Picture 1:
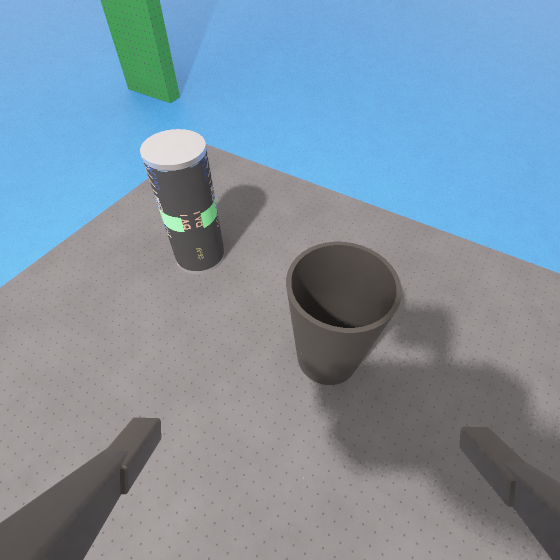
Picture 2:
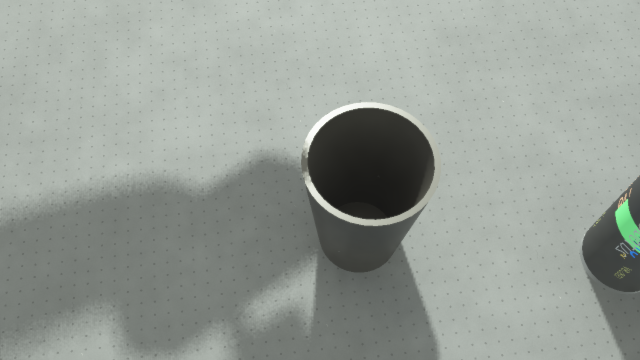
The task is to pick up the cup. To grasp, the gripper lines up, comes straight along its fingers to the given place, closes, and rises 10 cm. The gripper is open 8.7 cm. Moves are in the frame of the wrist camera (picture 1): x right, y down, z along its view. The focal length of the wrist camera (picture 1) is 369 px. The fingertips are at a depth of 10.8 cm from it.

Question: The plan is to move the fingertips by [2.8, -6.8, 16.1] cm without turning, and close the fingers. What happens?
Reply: It slips out of the fingers as they lift.

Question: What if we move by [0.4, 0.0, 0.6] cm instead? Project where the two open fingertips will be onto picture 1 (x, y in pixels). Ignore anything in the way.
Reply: [179, 421] and [461, 429]

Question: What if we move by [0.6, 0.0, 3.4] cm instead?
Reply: [205, 393] and [432, 399]

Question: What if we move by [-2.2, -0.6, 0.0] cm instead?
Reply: [88, 409] and [384, 417]

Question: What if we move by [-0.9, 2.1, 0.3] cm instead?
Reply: [135, 495] and [425, 504]

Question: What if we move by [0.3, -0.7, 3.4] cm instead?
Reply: [198, 374] and [424, 380]

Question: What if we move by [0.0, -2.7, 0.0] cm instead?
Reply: [161, 336] and [459, 343]

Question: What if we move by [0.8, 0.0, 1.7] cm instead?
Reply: [200, 408] and [456, 415]

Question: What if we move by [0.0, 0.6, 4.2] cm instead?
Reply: [195, 402] and [409, 408]
